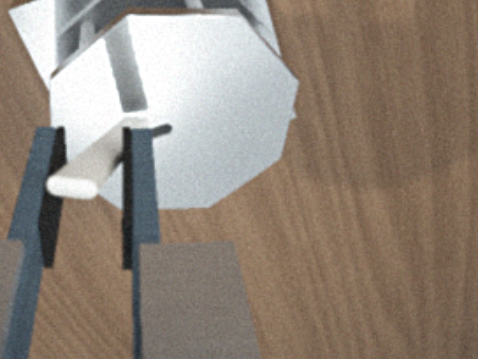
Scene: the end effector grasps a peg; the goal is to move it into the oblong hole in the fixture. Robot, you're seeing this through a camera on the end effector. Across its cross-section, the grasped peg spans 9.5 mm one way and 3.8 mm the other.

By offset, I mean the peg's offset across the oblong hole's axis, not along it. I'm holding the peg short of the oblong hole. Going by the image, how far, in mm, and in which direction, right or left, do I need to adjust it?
6.5 mm, right

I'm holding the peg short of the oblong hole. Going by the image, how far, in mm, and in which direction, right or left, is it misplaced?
6.5 mm, left

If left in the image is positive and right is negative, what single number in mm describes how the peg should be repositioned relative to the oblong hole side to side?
-6.5 mm

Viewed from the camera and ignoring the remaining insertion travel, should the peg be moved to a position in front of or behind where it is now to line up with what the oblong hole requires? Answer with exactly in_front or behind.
behind

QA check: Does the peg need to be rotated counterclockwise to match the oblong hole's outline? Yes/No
Yes

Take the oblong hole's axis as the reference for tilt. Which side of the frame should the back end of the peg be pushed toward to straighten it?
Right

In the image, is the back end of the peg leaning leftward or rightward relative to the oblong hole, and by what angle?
Leftward, 8.8°

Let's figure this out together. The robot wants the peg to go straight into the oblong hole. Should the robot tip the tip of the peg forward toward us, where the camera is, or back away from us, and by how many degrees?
Forward toward us, 28.6 degrees.

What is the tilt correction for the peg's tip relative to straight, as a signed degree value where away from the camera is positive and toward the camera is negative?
-28.6°

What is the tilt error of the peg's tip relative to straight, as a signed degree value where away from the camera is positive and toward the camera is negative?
+28.6°
